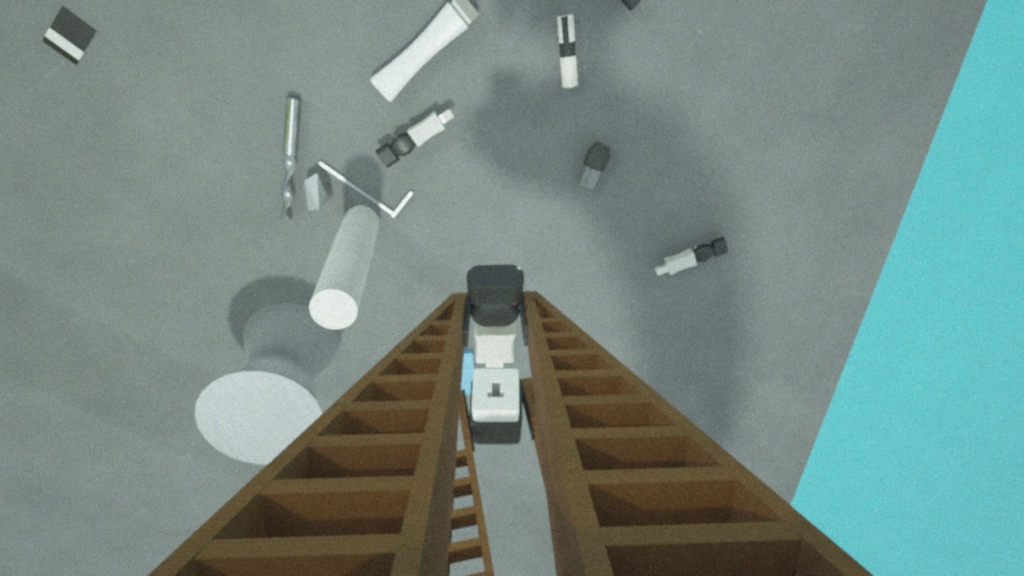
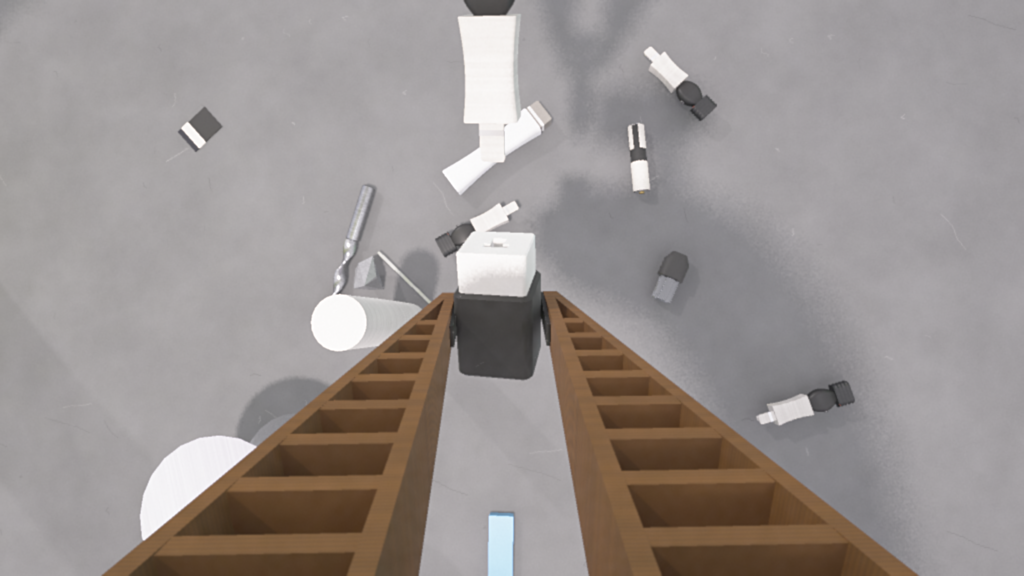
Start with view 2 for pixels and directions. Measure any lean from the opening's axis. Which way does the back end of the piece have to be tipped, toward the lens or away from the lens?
Away from the lens
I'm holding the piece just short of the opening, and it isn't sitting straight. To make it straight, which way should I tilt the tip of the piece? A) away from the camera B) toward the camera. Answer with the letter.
B
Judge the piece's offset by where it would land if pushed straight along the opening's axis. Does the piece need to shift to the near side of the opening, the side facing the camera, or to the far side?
near
